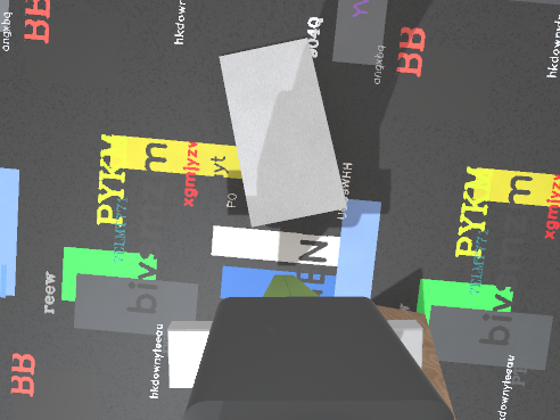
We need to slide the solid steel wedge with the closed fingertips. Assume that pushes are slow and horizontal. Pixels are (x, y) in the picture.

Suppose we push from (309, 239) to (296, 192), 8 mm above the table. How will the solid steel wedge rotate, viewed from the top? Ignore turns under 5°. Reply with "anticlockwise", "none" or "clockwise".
none
